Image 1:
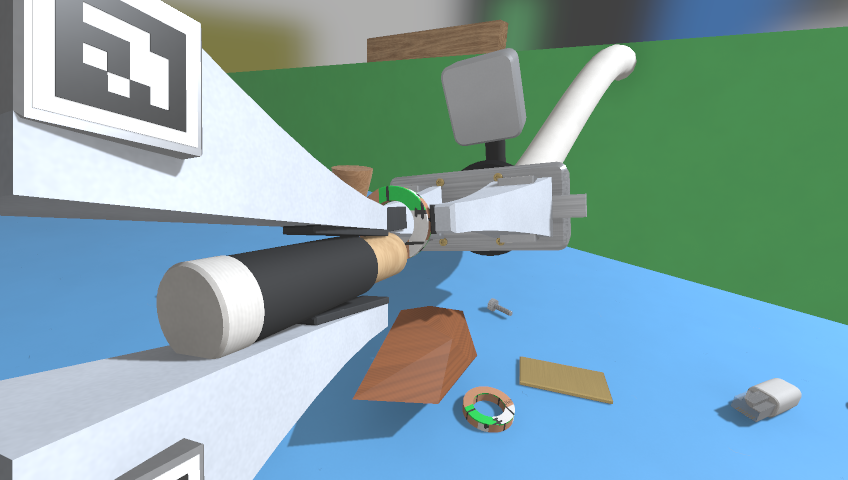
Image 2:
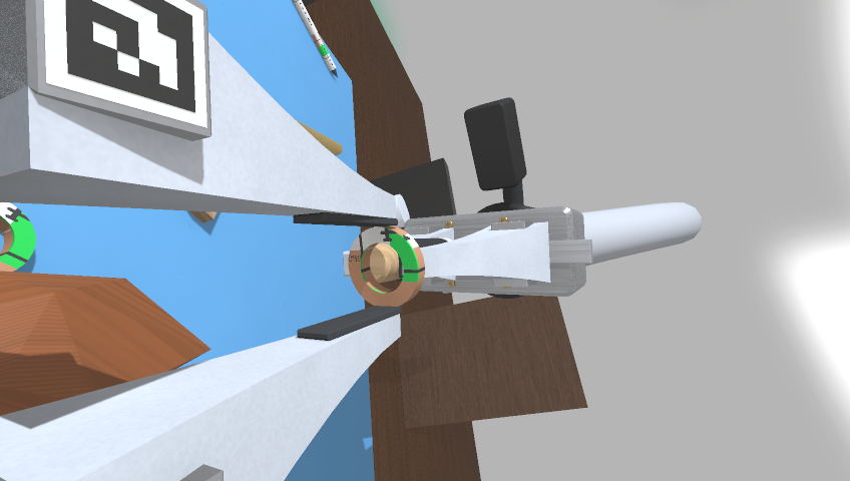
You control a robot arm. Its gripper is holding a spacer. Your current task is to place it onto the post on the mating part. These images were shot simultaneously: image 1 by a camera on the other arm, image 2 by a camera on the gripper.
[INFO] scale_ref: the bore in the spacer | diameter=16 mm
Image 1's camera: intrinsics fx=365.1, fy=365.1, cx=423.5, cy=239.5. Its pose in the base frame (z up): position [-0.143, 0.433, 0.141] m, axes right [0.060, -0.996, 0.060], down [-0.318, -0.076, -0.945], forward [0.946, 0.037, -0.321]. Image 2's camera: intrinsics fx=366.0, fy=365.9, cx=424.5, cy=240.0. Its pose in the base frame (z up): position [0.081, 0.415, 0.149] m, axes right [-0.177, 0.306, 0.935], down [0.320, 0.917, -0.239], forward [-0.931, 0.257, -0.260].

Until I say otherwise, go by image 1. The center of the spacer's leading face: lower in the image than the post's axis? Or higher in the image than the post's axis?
higher

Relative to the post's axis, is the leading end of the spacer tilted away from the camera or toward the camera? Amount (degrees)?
toward, 8°

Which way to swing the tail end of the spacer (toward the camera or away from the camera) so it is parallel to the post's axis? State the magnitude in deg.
toward, 8°
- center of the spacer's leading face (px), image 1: (391, 224)
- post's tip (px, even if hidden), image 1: (389, 253)
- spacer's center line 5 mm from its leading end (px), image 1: (396, 223)
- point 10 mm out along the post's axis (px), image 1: (403, 249)
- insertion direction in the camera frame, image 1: [-0.40, 0.11, -0.91]
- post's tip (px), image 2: (370, 263)
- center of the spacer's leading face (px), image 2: (390, 265)
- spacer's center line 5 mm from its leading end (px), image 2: (381, 268)
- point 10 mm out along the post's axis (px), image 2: (353, 265)
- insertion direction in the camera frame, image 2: [0.42, -0.01, 0.91]
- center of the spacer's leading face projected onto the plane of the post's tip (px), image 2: (395, 264)
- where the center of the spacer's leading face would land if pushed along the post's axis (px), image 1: (386, 224)
